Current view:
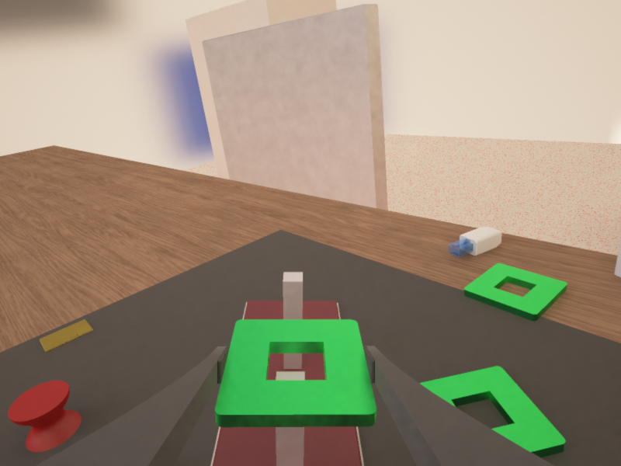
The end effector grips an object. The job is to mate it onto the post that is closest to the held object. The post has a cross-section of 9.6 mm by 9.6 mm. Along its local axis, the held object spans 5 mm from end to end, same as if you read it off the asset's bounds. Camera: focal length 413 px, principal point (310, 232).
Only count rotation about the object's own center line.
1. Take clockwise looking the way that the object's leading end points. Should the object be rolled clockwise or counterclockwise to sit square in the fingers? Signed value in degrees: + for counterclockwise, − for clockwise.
0
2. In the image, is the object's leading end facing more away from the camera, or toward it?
away
